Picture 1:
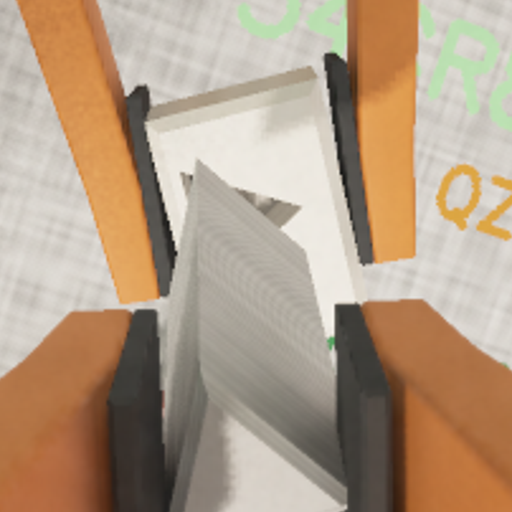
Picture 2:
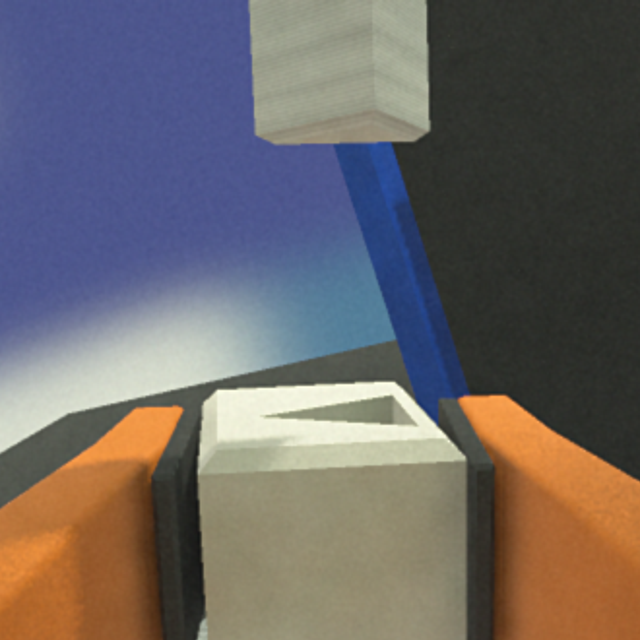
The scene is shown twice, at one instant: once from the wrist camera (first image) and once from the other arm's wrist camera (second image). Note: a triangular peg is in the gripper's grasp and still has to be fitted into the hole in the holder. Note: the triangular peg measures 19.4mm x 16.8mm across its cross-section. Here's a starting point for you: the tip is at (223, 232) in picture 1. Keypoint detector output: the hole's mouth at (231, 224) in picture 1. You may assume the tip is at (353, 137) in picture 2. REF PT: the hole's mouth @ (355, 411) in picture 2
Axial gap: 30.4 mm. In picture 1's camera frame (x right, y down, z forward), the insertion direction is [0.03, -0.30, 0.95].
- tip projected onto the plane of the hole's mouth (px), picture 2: (360, 420)
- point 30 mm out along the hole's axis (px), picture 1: (232, 267)

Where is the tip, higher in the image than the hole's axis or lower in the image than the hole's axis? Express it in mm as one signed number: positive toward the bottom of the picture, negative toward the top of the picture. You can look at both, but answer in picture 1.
-4.8

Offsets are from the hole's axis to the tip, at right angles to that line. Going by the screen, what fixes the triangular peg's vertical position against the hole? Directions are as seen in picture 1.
Bring it lower

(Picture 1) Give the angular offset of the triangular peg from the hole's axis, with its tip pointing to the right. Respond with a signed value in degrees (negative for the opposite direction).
-1
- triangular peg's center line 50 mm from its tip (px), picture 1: (233, 369)

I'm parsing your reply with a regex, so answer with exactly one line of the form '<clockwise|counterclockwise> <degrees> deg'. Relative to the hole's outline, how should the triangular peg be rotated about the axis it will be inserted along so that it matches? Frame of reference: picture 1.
counterclockwise 25 deg
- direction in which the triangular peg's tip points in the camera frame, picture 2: [0.04, 0.99, 0.15]
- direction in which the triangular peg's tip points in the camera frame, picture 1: [0.01, -0.38, 0.92]
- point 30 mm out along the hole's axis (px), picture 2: (348, 143)
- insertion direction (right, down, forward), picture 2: [0.04, 0.97, 0.23]

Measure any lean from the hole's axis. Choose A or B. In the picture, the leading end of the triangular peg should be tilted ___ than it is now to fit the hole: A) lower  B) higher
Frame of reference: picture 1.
A

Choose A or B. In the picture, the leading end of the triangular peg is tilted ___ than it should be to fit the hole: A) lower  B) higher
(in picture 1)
B
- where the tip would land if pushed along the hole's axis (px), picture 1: (223, 193)
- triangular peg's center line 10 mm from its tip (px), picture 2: (349, 38)
